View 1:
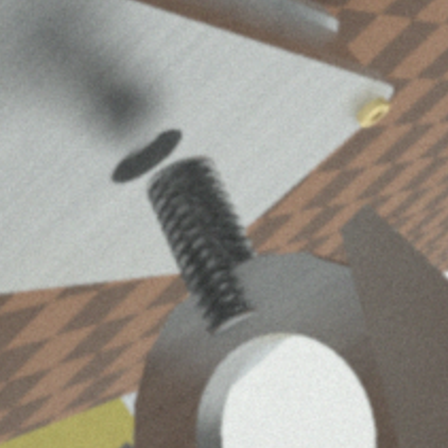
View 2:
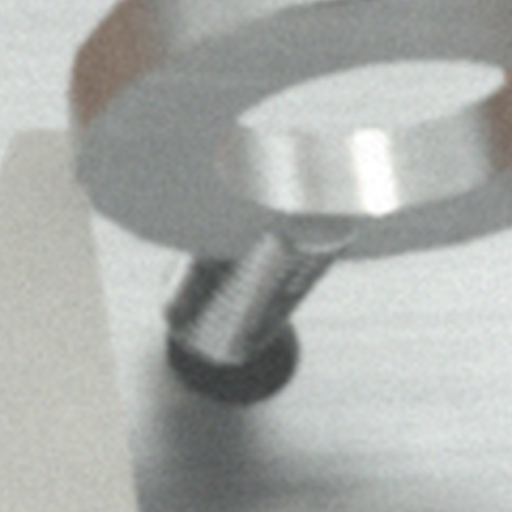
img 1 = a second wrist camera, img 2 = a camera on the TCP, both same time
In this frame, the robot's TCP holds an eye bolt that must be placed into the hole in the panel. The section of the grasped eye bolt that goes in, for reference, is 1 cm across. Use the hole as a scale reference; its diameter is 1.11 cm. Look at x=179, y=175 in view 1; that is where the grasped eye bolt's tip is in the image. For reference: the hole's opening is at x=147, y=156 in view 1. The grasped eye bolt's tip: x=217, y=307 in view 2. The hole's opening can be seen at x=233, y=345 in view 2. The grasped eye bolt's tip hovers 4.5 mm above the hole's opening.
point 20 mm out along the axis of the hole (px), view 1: x=236, y=281
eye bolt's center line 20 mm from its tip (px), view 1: x=241, y=315
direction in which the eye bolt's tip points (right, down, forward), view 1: [-0.38, -0.80, 0.47]
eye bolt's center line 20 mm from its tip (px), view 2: x=300, y=199
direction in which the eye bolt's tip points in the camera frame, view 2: [-0.25, 0.50, 0.83]
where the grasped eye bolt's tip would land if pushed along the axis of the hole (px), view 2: x=209, y=337
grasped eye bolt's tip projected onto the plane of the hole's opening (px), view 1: x=159, y=148
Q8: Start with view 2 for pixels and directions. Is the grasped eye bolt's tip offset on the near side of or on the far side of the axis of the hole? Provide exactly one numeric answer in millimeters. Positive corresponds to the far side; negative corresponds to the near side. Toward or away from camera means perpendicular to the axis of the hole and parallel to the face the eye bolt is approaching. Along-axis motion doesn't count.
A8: +0.2
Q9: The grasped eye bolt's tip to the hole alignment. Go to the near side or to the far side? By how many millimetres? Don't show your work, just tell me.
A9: 0.2 mm to the near side
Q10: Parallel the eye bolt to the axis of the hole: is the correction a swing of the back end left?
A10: yes
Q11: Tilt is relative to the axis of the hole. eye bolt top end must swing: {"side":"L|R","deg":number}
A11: {"side":"L","deg":11}
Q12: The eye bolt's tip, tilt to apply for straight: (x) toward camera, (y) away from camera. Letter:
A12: x
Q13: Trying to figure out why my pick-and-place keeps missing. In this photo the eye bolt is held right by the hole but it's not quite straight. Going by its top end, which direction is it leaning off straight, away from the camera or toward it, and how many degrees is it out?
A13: Toward the camera, 6°
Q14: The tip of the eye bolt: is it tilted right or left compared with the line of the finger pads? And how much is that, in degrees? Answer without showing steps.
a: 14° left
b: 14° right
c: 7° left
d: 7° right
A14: a
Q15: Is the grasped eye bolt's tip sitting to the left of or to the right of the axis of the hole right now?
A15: left
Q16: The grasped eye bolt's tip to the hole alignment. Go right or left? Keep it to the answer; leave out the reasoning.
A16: right
